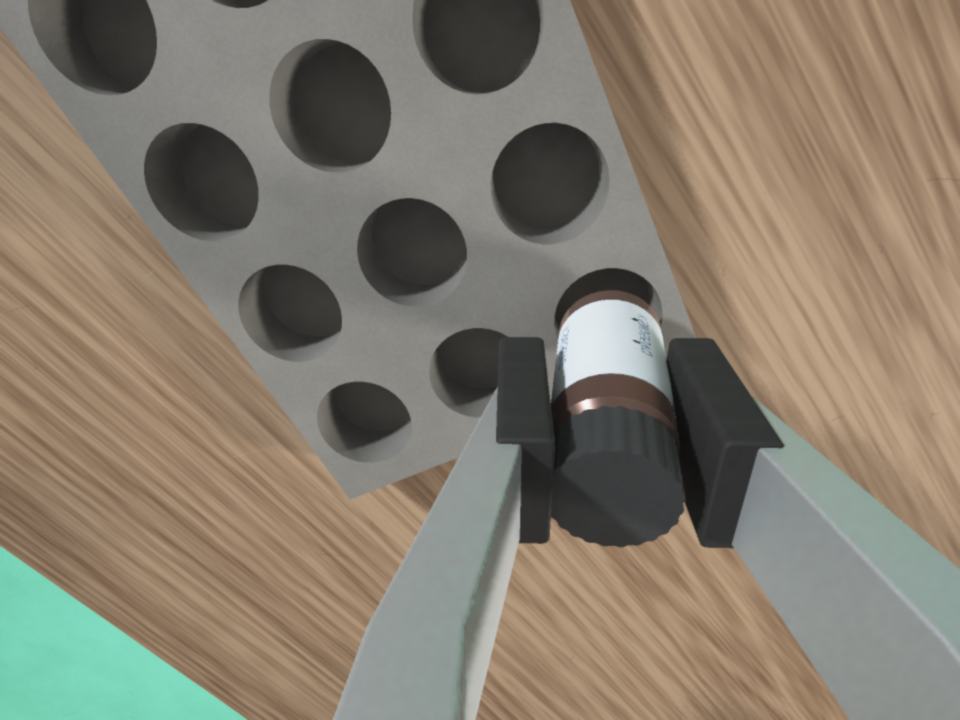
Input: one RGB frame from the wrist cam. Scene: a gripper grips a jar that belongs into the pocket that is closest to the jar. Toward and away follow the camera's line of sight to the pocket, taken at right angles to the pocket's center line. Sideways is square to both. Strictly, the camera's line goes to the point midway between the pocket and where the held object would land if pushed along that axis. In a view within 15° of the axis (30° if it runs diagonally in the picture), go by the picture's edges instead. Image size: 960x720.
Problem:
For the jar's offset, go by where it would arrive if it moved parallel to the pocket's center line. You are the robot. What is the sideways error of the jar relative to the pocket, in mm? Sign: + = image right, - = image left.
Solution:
-0.8 mm

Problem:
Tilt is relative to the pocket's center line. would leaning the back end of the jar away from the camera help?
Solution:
no

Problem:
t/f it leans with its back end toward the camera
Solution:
false

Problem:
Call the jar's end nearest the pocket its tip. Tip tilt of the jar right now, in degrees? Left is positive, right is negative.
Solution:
-10°

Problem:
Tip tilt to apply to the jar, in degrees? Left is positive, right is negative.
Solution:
+10°

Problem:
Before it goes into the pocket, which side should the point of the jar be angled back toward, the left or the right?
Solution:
It should be angled back toward the left.
